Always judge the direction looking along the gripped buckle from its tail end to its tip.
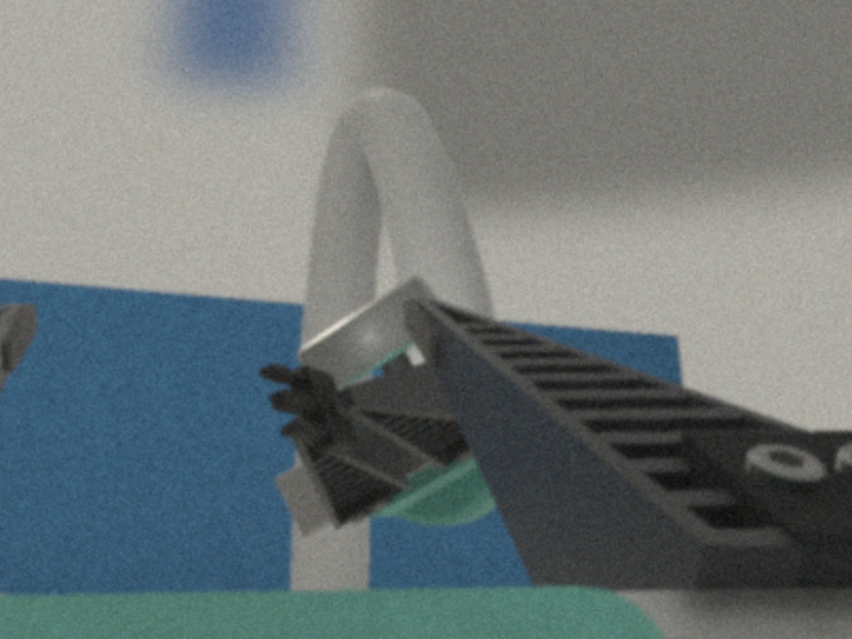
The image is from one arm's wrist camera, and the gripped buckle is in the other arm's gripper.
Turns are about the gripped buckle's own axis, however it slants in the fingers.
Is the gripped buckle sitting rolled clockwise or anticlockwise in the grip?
Anticlockwise
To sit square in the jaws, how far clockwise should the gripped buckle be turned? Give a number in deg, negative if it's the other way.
7
